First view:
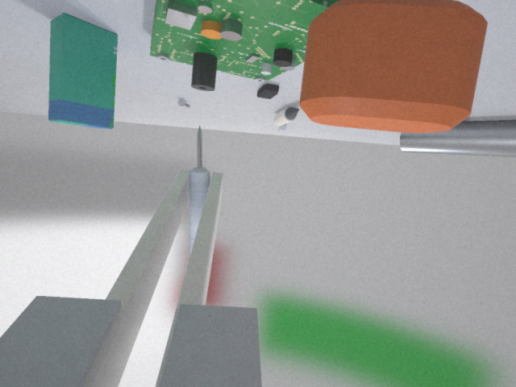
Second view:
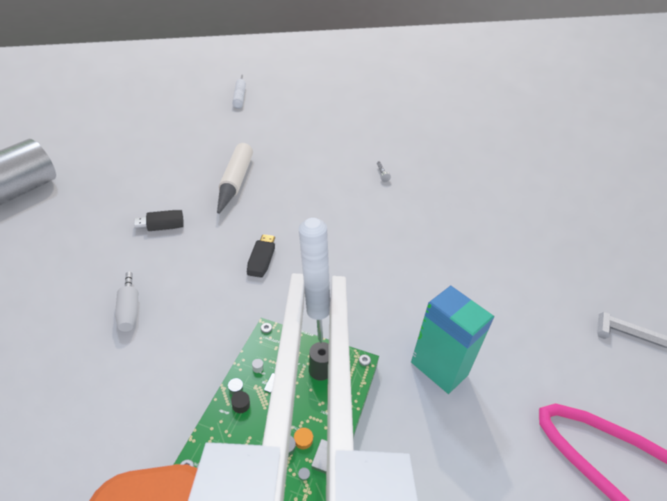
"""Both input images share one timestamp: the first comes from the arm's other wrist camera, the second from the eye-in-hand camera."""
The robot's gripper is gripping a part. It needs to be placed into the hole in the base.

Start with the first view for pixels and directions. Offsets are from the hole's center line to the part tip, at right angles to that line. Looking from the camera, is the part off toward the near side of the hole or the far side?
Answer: Near side

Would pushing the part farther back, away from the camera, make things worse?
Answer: No

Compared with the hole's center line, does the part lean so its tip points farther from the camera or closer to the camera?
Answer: farther

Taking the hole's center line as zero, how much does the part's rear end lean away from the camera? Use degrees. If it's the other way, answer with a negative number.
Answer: -2

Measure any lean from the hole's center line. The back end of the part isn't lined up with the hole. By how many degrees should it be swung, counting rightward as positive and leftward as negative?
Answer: -5°

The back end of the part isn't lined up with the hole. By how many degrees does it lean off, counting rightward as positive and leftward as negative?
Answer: +5°
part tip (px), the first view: (199, 125)
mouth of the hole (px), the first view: (203, 88)
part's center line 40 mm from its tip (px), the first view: (199, 218)
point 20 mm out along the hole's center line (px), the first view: (199, 133)
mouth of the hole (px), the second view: (321, 352)
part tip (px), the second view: (320, 343)
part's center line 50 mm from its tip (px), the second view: (314, 248)
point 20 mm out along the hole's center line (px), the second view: (324, 321)
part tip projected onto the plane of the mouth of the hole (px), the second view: (318, 368)
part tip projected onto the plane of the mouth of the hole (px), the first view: (203, 83)

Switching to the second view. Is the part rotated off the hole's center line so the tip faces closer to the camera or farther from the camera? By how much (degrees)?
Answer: farther, 1°

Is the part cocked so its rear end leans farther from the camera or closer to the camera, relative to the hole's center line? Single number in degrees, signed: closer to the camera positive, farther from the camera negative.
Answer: 1
